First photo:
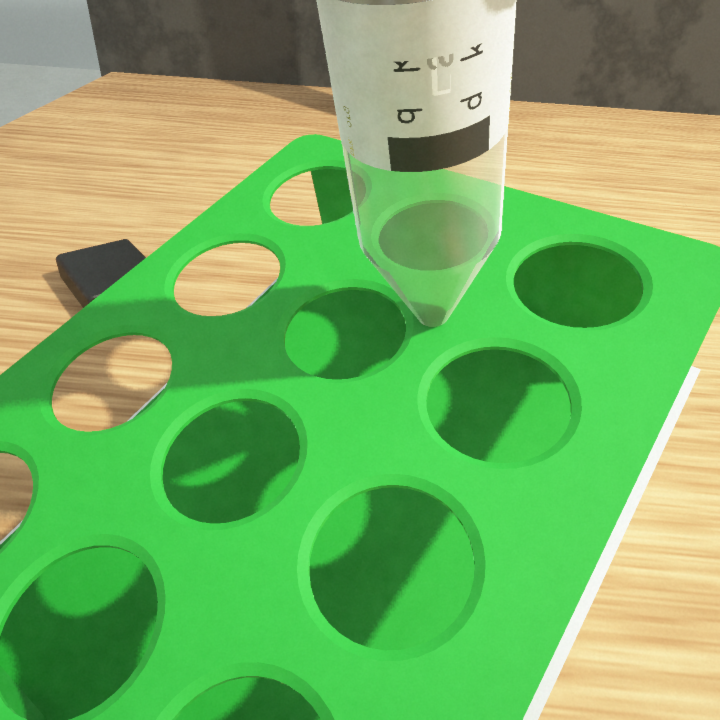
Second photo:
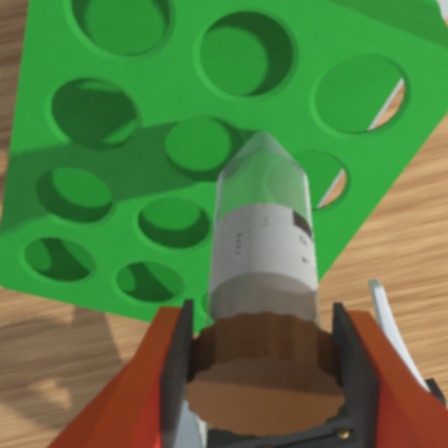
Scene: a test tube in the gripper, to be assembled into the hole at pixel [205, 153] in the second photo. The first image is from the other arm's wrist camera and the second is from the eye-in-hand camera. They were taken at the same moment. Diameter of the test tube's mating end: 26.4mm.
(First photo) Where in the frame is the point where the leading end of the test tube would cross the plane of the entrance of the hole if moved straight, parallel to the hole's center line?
[433, 316]

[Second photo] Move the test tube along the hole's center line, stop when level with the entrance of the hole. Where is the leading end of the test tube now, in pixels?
[262, 139]

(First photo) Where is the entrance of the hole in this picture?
[343, 327]

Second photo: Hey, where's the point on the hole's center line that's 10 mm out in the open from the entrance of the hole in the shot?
[203, 172]

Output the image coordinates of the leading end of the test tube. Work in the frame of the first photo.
[433, 315]

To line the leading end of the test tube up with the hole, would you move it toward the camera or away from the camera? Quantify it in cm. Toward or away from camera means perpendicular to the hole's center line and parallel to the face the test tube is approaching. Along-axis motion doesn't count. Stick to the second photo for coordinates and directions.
Away, 0.68 cm

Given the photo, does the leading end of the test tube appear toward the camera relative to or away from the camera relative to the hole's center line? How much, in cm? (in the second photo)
Toward, 0.68 cm

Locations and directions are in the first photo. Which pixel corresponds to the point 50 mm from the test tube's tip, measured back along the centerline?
[420, 90]

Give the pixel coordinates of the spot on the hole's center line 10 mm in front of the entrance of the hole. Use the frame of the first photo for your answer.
[336, 294]

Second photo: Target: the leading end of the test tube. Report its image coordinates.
[262, 139]

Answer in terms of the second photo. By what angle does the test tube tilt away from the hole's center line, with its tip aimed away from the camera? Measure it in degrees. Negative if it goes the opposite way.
0

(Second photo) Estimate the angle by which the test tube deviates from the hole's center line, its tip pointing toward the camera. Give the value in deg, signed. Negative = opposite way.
0

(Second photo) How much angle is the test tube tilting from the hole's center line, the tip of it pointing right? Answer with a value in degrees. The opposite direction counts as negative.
0

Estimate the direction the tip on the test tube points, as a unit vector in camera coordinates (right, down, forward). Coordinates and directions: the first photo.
[0.13, 0.62, 0.77]
